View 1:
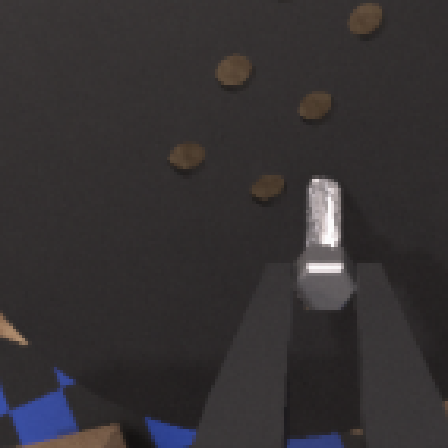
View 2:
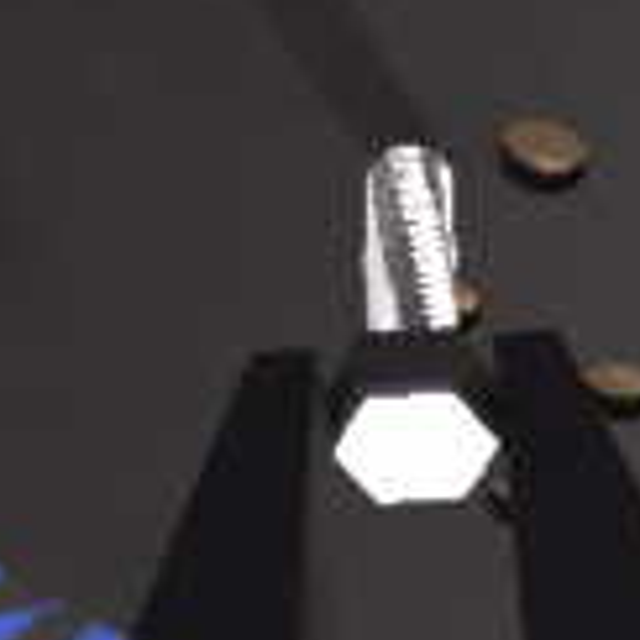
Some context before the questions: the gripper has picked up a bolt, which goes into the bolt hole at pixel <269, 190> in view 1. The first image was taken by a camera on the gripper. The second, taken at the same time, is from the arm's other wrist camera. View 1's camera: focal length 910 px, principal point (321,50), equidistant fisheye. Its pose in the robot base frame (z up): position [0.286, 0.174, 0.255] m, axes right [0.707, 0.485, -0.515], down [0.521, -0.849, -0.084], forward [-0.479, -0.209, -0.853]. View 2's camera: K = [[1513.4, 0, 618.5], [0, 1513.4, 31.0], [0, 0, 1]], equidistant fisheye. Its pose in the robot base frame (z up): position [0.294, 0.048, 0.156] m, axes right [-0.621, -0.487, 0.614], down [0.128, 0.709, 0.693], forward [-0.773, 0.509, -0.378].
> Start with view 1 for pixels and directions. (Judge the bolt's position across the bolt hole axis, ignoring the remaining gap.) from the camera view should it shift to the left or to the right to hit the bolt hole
to the left
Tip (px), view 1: (323,190)
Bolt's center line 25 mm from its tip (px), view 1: (324,277)
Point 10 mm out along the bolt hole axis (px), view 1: (280,219)
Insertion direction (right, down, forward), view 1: [-0.24, -0.36, 0.90]
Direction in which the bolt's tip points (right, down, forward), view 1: [0.00, -0.42, 0.91]
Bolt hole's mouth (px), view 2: (541,158)
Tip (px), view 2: (407,177)
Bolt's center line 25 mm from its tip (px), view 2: (414,410)
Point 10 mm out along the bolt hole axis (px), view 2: (519,245)
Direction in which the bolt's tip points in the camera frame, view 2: [-0.13, -0.47, 0.87]
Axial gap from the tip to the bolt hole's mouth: 2.8 mm
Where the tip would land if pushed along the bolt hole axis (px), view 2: (416,154)
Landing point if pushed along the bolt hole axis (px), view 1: (320,182)
